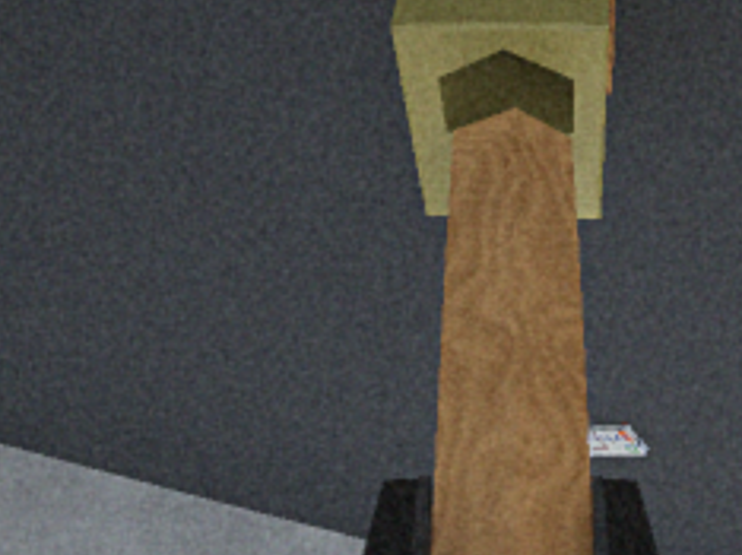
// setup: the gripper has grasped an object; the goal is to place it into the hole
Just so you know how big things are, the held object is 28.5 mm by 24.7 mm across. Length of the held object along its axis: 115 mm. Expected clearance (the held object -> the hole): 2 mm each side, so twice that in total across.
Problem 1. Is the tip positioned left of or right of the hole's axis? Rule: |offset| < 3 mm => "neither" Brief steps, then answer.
Tip at (509, 155), hole at (507, 105)
Gap along the axis ≈ 11.2 mm
Pushed straight in, it lands at (513, 119)
Its miss has a component of 7.3 px right
Scale that way ≈ 4.57 px/mm
Offset = 7.3 / 4.57 = 1.6 mm
Final answer: neither
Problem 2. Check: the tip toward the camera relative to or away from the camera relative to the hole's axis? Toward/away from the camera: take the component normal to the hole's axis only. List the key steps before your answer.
Tip at (509, 155), hole at (507, 105)
Gap along the axis ≈ 11.2 mm
Pushed straight in, it lands at (513, 119)
Its miss has a component of 13.4 px away from the camera
Scale that way ≈ 3.18 px/mm
Offset = 13.4 / 3.18 = 4.2 mm
Final answer: Away
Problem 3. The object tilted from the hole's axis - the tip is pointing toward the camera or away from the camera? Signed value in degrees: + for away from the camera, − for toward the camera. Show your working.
If it were straight, the object would be seen about 47° from end-on
It's seen about 41° from end-on
Its back end leans 47 - 41 = 6° toward the camera, so its tip points away from the camera
Final answer: 6
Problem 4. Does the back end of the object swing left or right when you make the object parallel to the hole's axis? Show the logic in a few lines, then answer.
Tip at (509, 155)
50 mm back along its center line: (509, 337)
If it were straight, that would be at (491, 350)
The difference has a component of 16.8 px right
At about 5.44 px/mm, that's 16.8 / 5.44 = 3.1 mm
Its back end leans asin(3.1 / 50) = 4° that way, so its tip points left
Final answer: Left
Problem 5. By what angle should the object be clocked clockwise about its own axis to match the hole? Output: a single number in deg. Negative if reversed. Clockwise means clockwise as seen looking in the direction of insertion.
-7
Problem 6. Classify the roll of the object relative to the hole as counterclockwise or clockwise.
Clockwise
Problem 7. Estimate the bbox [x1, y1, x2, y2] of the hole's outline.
[439, 52, 573, 153]
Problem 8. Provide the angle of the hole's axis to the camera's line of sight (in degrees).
44
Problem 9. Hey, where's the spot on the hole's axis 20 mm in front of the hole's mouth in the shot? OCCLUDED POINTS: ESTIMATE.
(500, 171)
